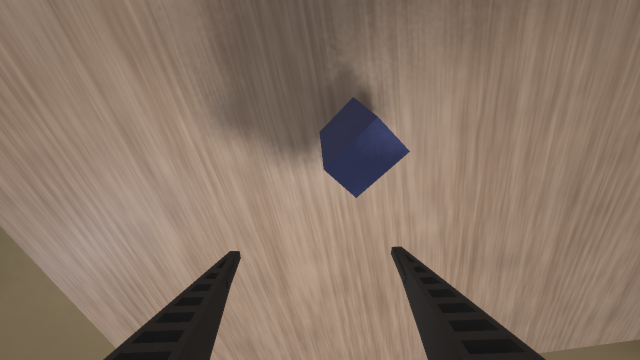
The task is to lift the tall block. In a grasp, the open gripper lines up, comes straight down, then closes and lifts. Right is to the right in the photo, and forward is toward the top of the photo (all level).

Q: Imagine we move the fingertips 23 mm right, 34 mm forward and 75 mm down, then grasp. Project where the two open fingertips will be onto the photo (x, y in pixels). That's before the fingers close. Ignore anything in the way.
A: (297, 137) and (398, 136)

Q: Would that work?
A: Yes
